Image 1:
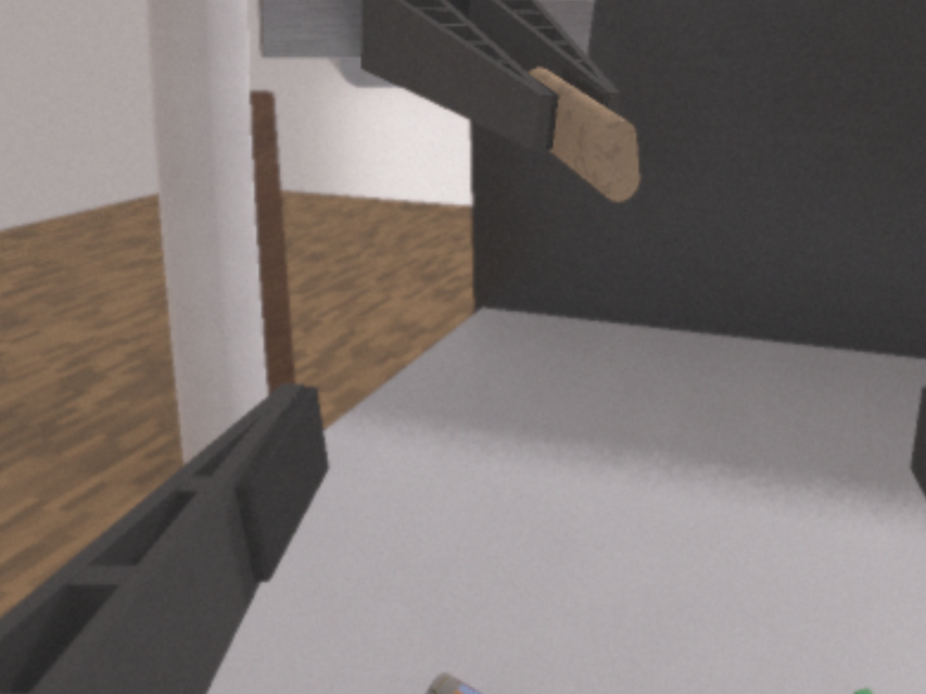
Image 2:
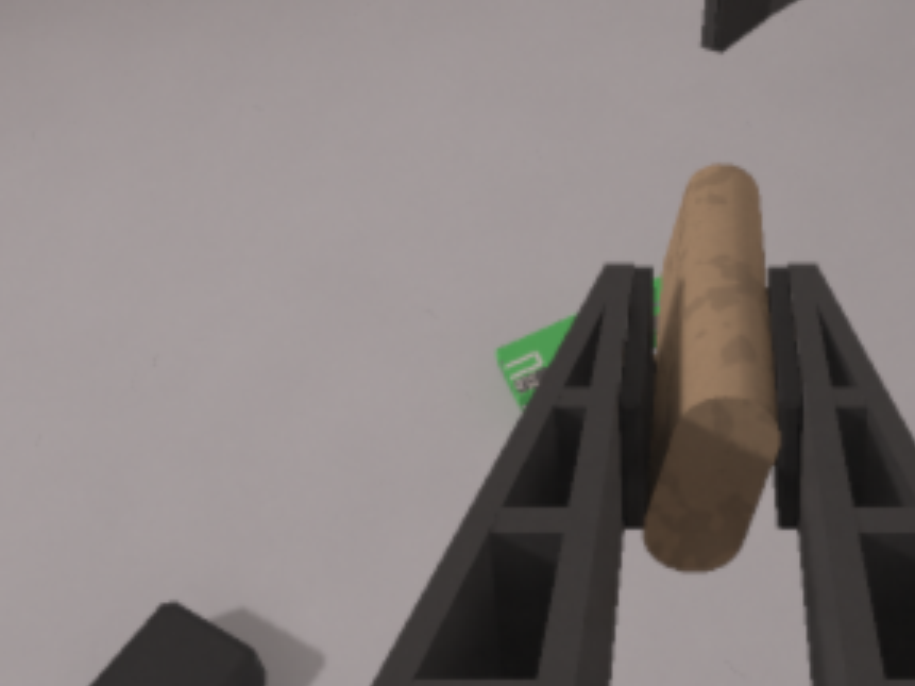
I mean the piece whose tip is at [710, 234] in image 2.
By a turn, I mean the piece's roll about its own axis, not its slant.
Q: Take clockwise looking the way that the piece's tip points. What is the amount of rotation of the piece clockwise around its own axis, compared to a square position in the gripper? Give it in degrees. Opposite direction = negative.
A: 15.3
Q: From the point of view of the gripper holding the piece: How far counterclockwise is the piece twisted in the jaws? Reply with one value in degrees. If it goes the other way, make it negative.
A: -15.3
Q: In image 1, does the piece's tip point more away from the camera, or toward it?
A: toward
